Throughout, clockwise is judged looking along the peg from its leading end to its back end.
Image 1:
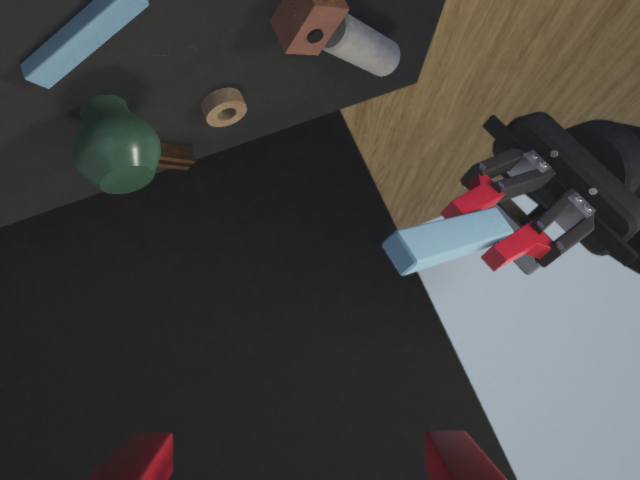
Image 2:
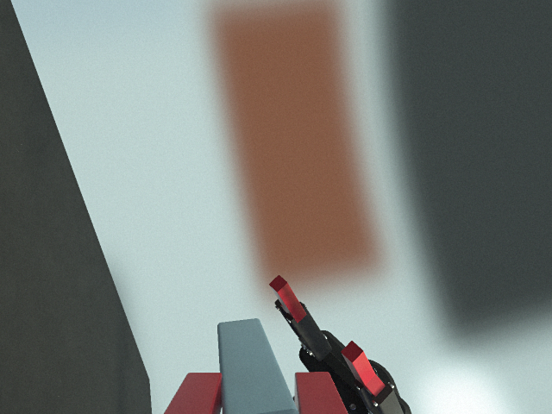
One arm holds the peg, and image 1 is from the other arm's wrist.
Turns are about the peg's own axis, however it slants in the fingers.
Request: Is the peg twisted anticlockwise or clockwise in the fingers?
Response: Clockwise
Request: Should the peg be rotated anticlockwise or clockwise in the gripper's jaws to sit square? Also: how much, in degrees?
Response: Anticlockwise, 5°
